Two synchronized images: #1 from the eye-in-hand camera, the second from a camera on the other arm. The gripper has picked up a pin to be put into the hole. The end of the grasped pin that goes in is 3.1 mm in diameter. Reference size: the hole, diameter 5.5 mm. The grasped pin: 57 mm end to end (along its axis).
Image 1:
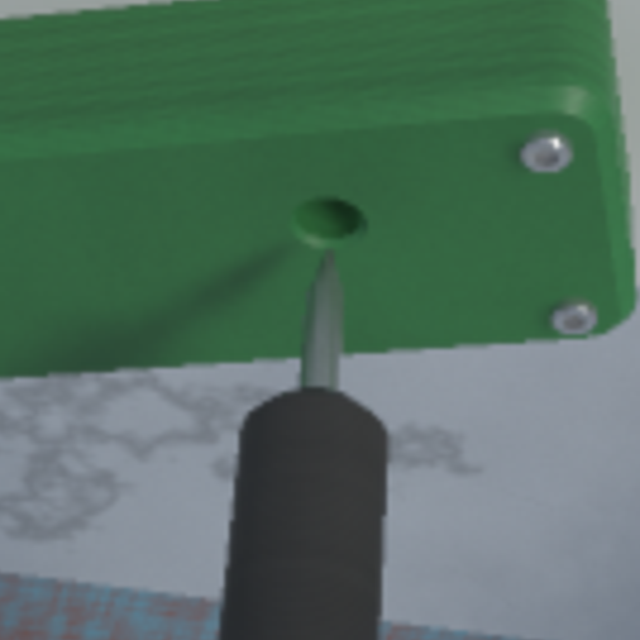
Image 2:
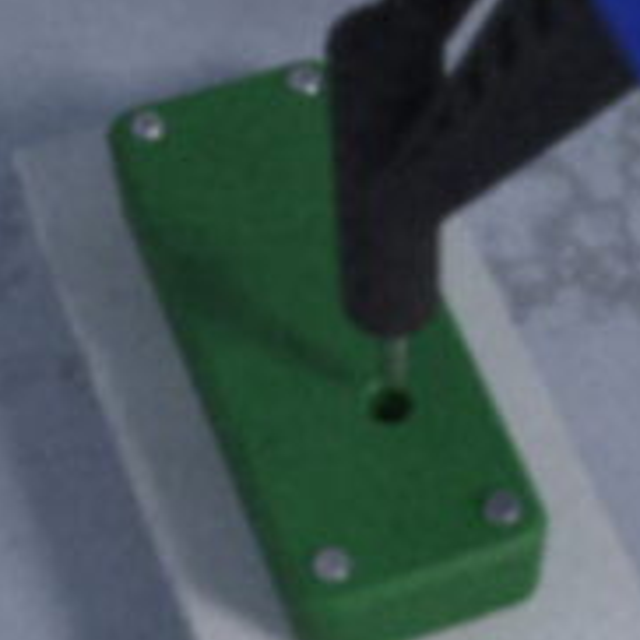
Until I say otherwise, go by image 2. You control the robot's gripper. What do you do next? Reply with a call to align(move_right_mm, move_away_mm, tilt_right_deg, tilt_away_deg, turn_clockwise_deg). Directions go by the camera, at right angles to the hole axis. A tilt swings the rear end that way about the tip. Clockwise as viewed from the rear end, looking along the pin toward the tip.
align(-0.4, 0.2, 0, 0, 0)
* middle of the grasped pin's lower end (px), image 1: (328, 250)
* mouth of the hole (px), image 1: (328, 223)
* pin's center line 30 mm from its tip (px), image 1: (303, 575)
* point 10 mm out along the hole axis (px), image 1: (320, 320)
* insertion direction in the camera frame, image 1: [0.04, -0.75, 0.66]
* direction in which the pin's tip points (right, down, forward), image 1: [0.04, -0.75, 0.66]
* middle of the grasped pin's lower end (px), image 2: (391, 389)
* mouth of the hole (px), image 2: (388, 402)
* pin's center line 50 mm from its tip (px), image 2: (386, 89)
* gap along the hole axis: 3.1 mm
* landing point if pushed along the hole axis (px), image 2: (391, 403)
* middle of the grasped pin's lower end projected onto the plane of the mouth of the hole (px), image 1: (330, 221)
